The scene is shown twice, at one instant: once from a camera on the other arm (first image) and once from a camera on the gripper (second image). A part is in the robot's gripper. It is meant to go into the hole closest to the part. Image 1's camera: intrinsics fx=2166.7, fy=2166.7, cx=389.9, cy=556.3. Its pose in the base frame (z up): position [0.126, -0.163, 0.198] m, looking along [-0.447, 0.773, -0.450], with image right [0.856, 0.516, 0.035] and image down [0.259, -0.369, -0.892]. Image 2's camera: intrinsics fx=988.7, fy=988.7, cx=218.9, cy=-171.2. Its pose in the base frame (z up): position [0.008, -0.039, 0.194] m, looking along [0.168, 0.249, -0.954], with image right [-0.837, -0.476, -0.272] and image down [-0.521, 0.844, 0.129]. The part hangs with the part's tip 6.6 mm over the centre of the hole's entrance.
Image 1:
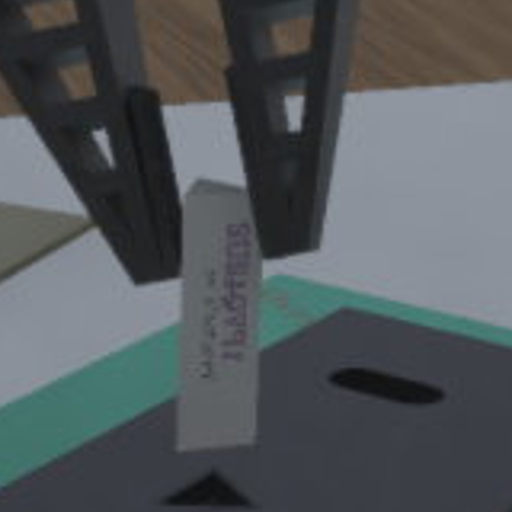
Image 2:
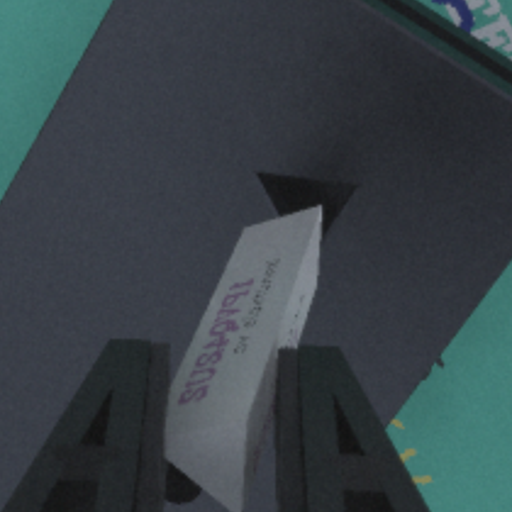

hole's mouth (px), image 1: [208, 492]
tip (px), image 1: [207, 439]
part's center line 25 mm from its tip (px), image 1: [214, 220]
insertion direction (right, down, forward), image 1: [-0.04, 0.89, 0.45]
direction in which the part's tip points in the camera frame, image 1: [-0.06, 0.92, 0.38]
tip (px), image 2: [294, 239]
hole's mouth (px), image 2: [305, 209]
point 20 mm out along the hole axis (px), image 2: [263, 318]
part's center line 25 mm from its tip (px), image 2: [224, 424]
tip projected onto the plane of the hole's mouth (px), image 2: [306, 207]
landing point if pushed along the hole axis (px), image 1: [207, 492]

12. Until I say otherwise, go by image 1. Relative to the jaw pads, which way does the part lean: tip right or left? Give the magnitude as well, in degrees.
left, 16°

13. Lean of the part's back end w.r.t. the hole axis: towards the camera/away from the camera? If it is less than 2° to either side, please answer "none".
away

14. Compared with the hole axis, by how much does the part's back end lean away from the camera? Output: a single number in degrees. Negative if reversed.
4

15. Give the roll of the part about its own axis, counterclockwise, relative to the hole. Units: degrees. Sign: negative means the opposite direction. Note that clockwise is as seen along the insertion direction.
26

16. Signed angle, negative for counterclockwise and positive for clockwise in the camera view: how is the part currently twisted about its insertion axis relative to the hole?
-26°

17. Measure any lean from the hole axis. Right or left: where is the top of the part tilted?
right

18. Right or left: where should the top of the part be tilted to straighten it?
left
